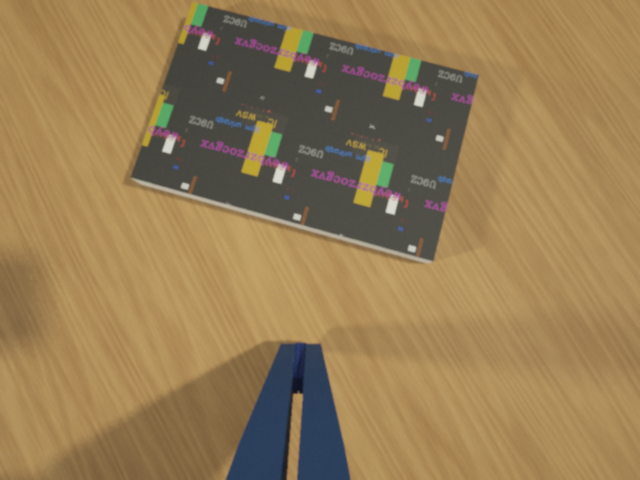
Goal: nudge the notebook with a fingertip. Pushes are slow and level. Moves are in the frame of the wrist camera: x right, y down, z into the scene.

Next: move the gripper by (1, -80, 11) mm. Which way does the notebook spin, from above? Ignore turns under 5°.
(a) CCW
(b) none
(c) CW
b

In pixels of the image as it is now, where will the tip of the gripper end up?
(303, 181)

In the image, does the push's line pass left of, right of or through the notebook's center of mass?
Through it

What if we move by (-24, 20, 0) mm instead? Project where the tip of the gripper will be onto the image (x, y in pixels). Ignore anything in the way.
(249, 392)

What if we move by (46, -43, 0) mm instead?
(399, 257)
